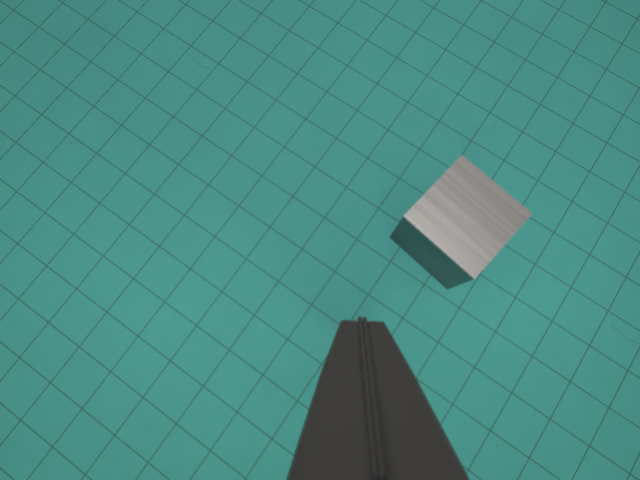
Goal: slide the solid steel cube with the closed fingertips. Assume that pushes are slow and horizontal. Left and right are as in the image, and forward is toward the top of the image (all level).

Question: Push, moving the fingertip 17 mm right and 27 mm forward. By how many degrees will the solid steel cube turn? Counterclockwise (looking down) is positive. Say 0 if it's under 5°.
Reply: -17

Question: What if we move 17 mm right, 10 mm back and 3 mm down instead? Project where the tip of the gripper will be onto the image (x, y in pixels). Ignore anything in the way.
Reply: (426, 379)
